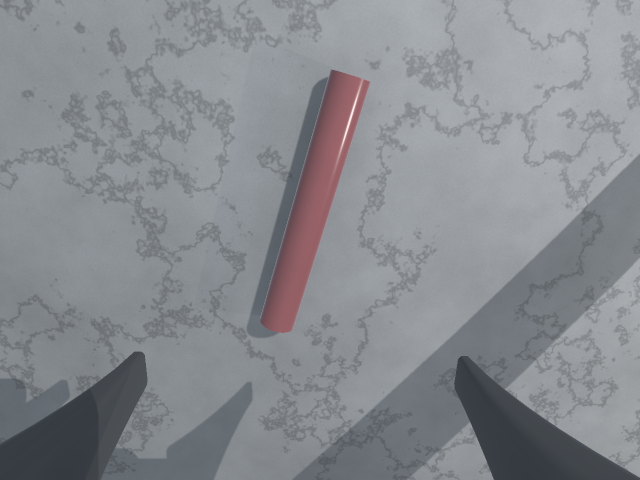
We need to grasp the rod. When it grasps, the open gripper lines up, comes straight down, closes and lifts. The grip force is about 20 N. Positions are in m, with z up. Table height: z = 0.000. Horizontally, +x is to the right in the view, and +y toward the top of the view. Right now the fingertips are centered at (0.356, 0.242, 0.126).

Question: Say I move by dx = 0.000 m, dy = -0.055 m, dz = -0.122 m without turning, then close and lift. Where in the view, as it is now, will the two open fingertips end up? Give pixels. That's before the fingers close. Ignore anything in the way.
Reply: (223, 325) and (387, 327)

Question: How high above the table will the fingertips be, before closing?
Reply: 0.004 m

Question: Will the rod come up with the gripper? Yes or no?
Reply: No

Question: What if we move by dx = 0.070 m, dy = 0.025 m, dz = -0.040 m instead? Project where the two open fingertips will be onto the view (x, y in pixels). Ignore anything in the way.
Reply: (348, 252) and (602, 258)

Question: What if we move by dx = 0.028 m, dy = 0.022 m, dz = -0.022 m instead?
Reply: (238, 280) and (519, 285)
